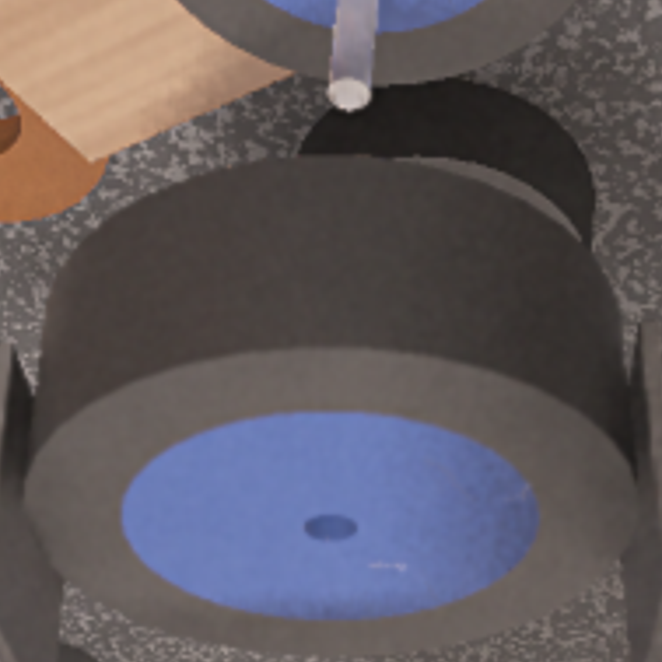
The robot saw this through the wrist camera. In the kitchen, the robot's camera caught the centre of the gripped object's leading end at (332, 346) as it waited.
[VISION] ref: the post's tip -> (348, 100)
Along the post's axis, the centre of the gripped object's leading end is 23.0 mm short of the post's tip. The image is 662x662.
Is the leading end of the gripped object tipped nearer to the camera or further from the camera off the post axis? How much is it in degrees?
1° further
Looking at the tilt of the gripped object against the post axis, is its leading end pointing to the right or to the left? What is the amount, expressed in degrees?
4° left
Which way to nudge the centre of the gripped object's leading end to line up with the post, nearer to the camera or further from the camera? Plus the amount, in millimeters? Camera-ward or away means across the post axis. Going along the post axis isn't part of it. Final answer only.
3.4 mm nearer
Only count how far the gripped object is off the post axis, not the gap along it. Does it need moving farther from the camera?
No.
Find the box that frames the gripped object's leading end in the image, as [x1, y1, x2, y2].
[45, 147, 619, 492]
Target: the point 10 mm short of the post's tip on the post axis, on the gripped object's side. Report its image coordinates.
(339, 191)
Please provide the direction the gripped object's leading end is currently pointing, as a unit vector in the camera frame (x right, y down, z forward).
[0.01, -0.88, 0.48]
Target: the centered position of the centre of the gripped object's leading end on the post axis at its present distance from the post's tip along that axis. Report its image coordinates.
(326, 320)
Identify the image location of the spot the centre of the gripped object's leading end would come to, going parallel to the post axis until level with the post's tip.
(353, 130)
